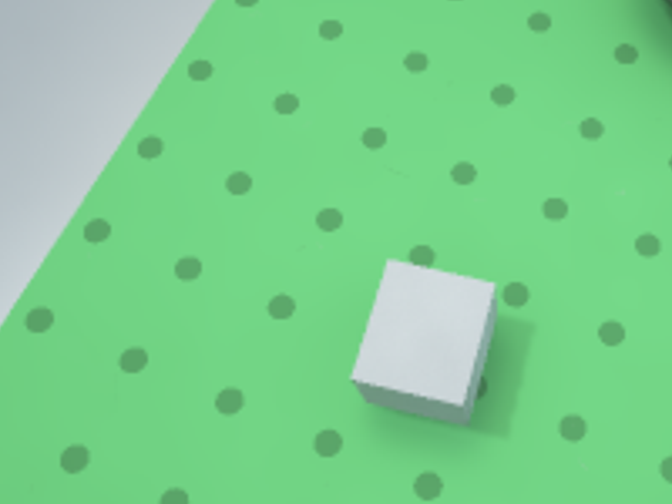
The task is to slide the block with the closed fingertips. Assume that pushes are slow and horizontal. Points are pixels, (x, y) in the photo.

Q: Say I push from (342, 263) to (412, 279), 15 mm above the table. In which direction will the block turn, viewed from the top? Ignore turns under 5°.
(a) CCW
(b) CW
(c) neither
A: b
